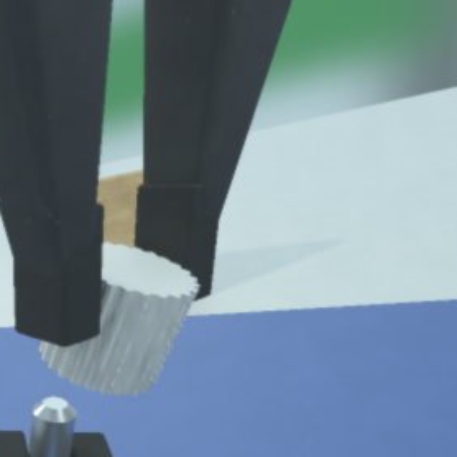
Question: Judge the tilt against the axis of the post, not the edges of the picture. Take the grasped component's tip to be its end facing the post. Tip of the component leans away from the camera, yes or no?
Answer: Yes
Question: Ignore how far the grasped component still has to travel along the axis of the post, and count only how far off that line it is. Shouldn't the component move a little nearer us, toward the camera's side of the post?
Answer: Yes
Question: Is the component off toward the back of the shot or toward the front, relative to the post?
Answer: Toward the back
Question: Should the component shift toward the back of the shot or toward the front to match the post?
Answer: Toward the front
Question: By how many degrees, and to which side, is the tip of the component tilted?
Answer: 10.2° to the left
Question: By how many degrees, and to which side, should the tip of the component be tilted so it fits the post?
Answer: 10.2° to the right
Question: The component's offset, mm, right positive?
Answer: 6.9 mm
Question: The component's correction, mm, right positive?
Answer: -6.9 mm
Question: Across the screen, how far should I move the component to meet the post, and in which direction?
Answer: 6.9 mm to the left
